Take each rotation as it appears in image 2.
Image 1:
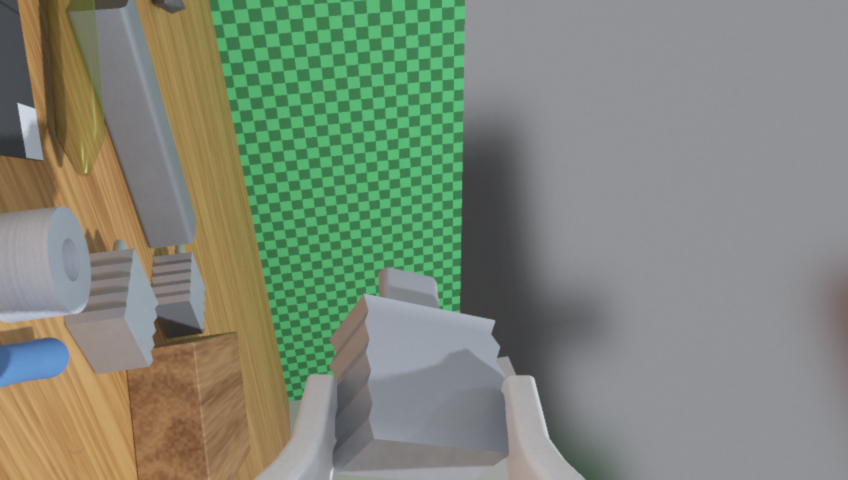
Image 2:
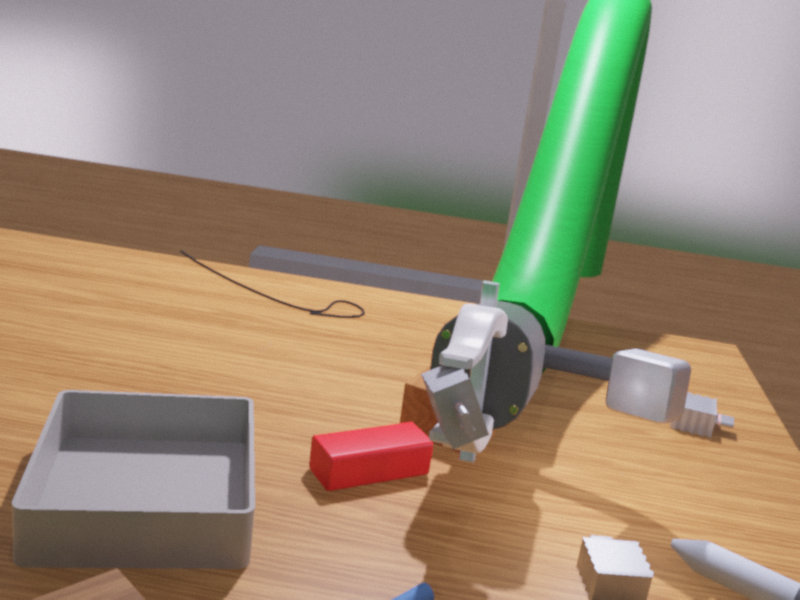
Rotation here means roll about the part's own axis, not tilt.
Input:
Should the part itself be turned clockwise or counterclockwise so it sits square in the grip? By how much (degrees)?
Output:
clockwise, 27 deg
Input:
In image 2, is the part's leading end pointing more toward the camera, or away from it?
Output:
toward
